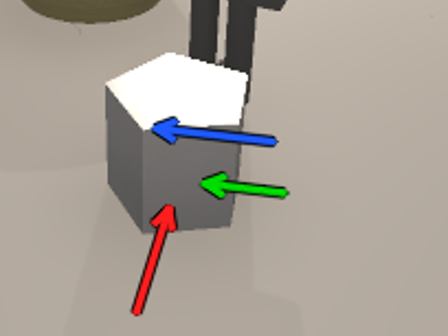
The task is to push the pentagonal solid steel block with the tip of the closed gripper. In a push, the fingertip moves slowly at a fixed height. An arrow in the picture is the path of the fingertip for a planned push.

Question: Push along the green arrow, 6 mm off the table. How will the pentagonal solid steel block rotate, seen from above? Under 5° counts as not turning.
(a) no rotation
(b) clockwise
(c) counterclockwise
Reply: a
